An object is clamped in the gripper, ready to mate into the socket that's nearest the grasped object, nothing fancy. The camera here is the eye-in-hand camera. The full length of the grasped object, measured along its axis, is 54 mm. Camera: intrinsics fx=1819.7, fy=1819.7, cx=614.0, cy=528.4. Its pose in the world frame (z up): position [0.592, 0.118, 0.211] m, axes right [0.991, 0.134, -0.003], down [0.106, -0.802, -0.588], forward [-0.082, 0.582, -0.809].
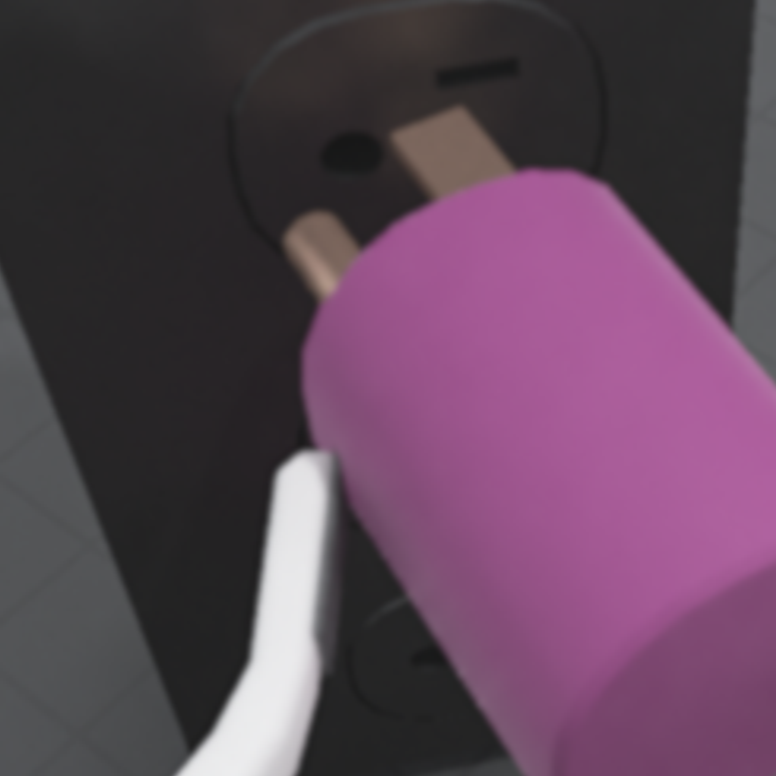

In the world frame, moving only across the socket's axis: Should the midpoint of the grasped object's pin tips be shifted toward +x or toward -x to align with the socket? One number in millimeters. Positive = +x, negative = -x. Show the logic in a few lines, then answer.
Move to the right ≈ 5.1 mm, along [0.92, 0.37, 0.09]
Move away from the viewer ≈ -0.1 mm, along [0.09, 0.04, -1.00]
x: 5.1 × 0.92 + -0.1 × 0.09 = 4.7 mm
Answer: 4.7
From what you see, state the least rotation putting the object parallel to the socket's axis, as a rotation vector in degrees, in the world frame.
[0, 0, -17]
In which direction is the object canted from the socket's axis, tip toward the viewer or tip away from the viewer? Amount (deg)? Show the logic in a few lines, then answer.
If it were straight, the object would be seen about 44° from end-on
It's seen about 47° from end-on
Its back end leans 47 - 44 = 3° away from the viewer, so its tip points toward the viewer
Answer: toward, 3°
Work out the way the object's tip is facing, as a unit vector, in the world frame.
[-0.62, 0.78, 0.00]
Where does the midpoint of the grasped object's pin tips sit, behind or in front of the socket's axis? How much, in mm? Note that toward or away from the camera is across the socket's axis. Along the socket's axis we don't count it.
behind, 0.1 mm
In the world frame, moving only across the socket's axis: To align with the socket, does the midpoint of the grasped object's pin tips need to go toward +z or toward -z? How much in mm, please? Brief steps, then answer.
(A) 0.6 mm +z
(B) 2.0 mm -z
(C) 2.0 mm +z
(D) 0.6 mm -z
Move to the right ≈ 5.1 mm, along [0.92, 0.37, 0.09]
Move away from the viewer ≈ -0.1 mm, along [0.09, 0.04, -1.00]
z: 5.1 × 0.09 + -0.1 × -1.0 = 0.6 mm
Answer: A
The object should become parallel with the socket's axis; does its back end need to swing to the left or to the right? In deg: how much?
left, 17°
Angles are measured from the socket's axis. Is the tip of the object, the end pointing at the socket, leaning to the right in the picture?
No
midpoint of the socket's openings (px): (422, 144)
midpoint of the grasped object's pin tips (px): (375, 206)
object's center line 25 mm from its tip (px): (526, 410)
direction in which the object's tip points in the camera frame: [-0.51, -0.69, 0.50]
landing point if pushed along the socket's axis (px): (363, 160)
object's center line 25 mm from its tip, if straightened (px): (433, 439)
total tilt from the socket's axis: 17°
